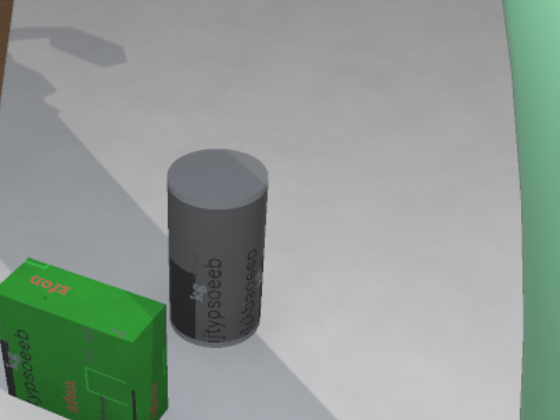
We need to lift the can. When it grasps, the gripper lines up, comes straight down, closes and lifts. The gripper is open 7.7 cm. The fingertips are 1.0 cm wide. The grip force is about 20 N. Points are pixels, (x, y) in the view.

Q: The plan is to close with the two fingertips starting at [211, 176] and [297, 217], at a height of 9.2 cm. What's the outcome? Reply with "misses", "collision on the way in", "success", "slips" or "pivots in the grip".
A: slips
